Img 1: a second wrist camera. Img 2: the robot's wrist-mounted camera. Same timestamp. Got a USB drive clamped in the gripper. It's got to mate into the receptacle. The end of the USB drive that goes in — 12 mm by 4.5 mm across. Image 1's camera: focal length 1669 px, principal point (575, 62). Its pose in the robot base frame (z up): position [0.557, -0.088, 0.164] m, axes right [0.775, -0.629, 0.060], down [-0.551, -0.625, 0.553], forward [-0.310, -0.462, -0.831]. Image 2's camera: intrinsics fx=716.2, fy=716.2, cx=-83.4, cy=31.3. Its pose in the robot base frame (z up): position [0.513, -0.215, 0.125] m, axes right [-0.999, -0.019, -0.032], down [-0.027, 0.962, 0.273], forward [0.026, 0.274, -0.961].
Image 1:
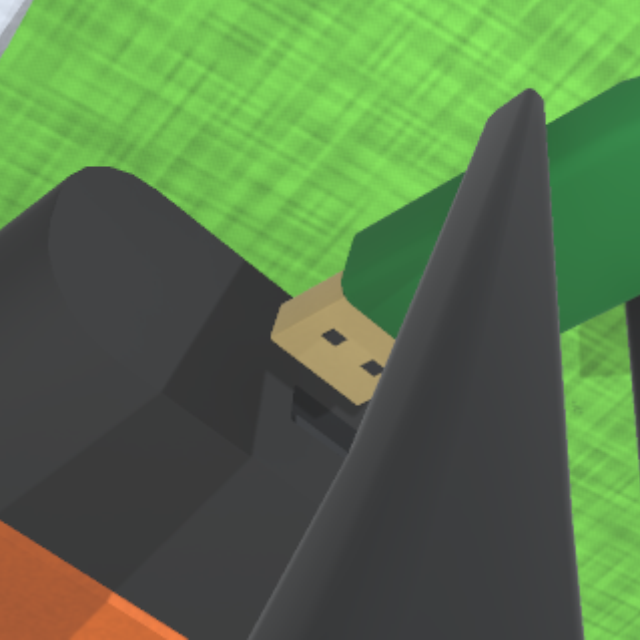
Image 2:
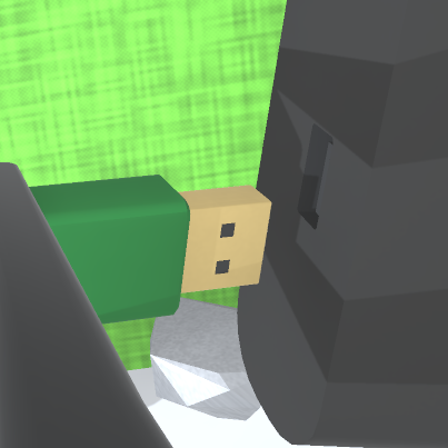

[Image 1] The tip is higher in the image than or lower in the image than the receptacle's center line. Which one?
Higher

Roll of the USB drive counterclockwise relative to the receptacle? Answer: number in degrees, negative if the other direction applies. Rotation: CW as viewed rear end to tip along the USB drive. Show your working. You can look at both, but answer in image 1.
Across its tip, its midline runs from (274, 321) to (361, 389)
Matched to the receptacle, that would run from (273, 322) to (362, 388)
So it's rolled about 1° clockwise
So: -1

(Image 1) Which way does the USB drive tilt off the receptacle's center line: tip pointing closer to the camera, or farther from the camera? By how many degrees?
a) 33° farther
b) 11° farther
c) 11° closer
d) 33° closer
b

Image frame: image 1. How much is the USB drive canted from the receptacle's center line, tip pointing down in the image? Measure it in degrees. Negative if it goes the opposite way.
-5

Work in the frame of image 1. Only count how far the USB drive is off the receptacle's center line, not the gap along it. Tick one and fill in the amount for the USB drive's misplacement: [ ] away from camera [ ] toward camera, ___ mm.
Toward camera, 4.5 mm

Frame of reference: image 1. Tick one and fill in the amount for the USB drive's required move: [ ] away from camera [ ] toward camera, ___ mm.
Away from camera, 4.5 mm

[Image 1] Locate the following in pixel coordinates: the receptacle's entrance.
(336, 433)

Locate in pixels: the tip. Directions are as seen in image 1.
(318, 356)

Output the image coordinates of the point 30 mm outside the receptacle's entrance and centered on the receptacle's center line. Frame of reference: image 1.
(566, 282)

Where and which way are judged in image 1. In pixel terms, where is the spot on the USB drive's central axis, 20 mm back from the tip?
(466, 277)

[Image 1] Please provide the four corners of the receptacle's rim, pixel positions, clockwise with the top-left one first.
(294, 383), (379, 447), (377, 483), (290, 419)

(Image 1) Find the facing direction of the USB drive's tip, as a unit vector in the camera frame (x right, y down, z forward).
[-0.75, 0.44, 0.49]

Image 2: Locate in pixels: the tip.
(255, 233)

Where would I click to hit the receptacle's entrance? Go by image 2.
(314, 176)

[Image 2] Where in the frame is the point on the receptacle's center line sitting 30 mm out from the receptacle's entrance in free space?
(72, 168)

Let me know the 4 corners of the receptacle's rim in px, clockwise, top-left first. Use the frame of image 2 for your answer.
(313, 122), (333, 138), (315, 231), (296, 210)

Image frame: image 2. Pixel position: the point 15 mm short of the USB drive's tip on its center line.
(146, 246)

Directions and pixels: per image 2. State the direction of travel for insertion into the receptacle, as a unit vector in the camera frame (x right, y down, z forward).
[1.00, 0.03, -0.03]

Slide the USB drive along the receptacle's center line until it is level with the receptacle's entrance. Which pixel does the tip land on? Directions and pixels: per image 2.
(301, 235)

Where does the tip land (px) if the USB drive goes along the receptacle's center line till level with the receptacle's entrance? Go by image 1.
(275, 385)
